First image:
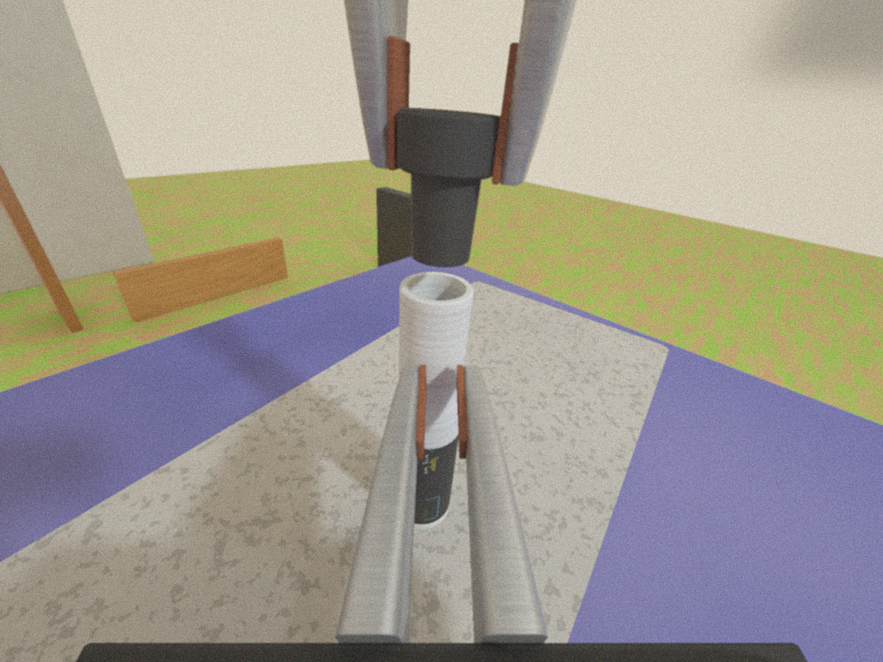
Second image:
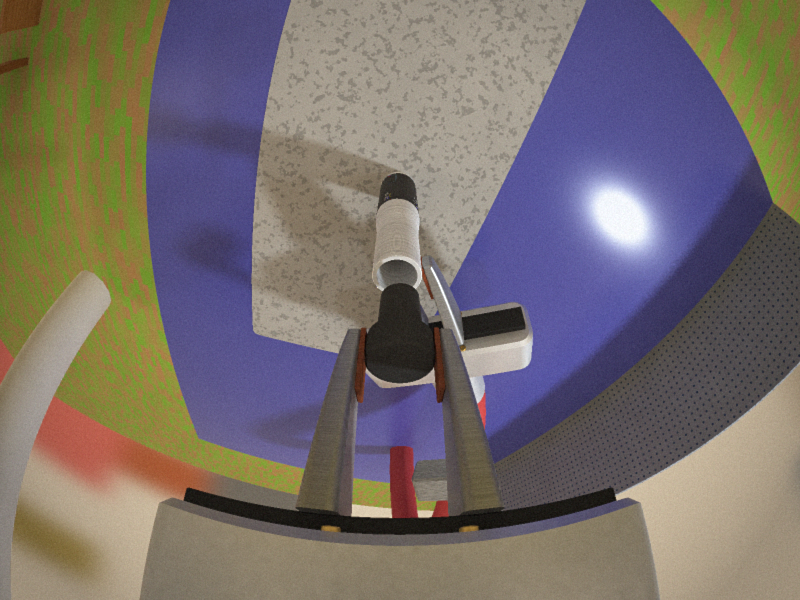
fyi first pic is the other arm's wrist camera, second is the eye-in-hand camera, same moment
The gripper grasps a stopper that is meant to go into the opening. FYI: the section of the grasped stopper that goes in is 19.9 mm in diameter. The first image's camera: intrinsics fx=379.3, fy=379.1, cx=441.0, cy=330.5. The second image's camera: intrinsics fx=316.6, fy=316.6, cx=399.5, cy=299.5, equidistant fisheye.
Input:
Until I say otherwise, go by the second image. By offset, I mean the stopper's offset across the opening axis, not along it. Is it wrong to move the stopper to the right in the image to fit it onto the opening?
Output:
Yes
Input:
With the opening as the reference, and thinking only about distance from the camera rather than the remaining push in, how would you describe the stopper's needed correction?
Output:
Closer to the camera
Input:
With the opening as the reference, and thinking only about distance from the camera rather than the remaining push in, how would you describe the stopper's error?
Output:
Further from the camera than the target
